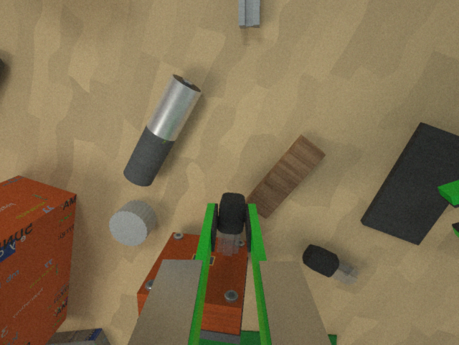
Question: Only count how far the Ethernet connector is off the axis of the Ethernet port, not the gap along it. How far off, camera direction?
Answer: 2 mm too close to the camera.

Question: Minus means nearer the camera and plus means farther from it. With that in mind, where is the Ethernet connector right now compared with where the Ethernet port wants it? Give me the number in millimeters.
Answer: -2 mm

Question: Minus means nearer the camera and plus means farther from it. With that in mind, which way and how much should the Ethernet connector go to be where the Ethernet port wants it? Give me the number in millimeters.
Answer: +2 mm

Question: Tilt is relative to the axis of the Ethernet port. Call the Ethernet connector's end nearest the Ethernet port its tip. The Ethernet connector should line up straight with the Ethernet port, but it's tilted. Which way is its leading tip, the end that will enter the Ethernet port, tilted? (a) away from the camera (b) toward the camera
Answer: a

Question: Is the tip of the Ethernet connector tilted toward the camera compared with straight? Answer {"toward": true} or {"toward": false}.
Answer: {"toward": false}

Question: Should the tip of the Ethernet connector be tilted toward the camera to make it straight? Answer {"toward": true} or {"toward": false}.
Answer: {"toward": true}

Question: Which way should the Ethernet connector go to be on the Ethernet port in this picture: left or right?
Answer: left

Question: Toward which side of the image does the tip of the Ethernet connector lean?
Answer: Left
